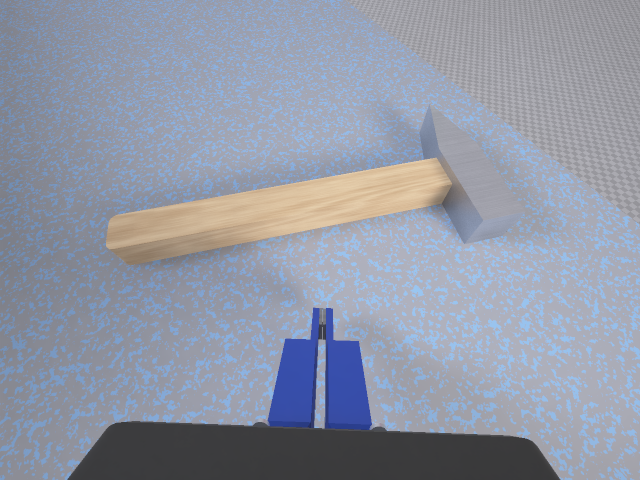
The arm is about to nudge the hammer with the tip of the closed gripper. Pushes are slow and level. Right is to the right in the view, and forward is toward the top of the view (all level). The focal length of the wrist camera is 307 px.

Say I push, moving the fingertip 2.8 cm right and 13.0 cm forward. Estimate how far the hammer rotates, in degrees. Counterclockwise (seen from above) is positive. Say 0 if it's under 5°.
-40
